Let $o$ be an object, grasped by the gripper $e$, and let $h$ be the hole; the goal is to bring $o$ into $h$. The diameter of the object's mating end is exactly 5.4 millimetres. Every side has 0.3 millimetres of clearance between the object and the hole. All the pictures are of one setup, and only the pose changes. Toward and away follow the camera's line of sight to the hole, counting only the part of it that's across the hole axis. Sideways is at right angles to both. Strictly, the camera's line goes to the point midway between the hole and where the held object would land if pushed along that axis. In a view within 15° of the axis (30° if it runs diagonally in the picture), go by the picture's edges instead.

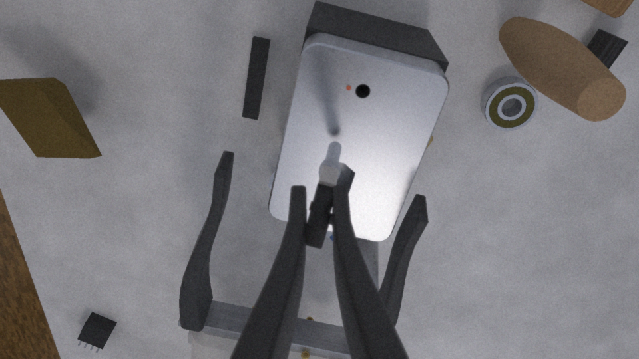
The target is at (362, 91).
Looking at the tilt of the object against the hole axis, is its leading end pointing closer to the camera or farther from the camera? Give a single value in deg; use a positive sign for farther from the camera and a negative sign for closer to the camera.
3
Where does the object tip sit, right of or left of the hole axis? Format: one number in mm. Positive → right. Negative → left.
-11.1

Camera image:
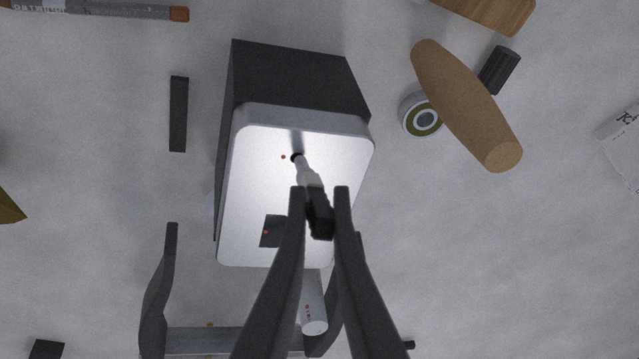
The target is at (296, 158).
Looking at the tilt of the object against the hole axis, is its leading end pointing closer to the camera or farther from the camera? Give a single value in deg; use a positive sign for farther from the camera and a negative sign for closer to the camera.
20
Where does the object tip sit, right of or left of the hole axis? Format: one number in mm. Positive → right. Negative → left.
1.2

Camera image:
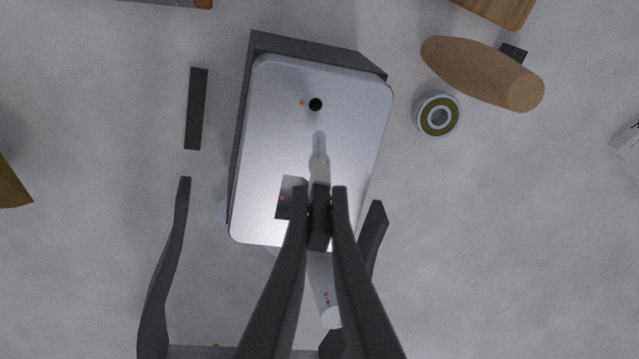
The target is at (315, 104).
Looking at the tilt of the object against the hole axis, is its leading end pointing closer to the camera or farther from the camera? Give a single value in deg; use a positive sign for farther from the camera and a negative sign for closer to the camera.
-4

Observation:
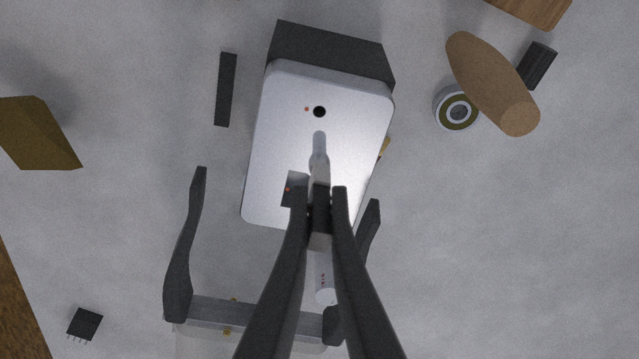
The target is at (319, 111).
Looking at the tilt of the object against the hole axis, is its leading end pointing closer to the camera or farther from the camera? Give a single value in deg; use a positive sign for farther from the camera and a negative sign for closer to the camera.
0
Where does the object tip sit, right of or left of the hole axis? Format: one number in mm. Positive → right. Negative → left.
0.0

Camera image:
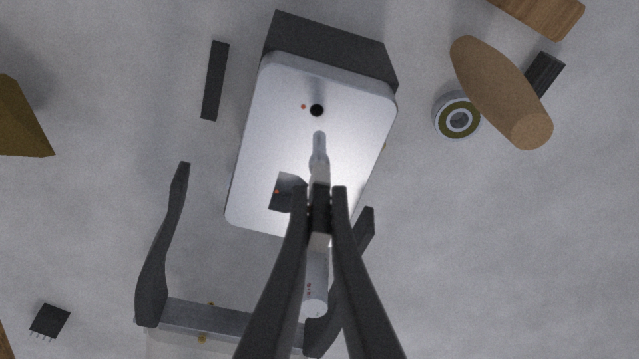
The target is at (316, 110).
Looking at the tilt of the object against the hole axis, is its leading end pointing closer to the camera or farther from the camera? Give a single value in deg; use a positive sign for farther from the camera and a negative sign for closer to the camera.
0
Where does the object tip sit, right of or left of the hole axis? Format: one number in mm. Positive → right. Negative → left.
1.2

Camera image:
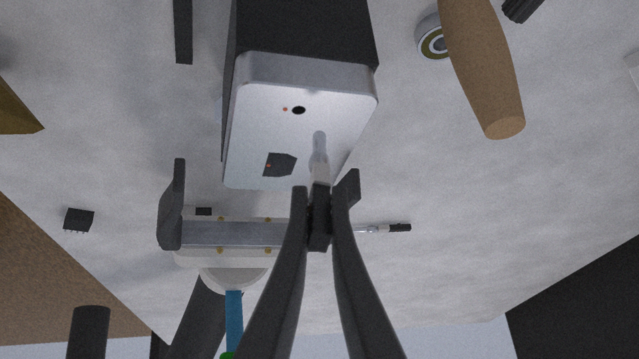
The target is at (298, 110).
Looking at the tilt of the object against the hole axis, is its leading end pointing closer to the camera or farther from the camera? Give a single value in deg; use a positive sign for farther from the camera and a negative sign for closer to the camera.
27
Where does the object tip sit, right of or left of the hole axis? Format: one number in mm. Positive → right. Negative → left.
7.5

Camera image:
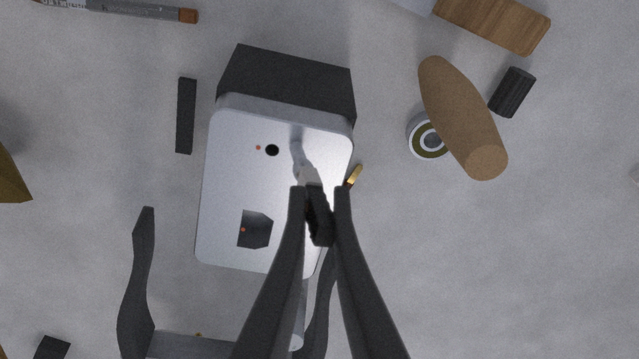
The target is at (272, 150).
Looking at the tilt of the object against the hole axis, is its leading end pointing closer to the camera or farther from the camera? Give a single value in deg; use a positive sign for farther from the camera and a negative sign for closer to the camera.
7
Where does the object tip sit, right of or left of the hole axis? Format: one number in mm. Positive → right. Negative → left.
9.3

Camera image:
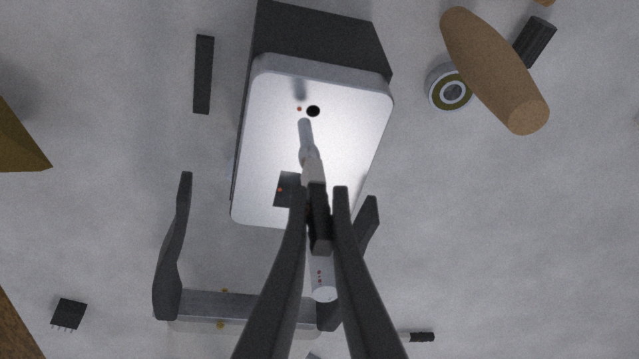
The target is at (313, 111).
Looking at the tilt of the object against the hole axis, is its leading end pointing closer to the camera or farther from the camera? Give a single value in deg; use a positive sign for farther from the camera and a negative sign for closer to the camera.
-1
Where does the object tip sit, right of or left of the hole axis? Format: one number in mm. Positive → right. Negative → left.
-4.1
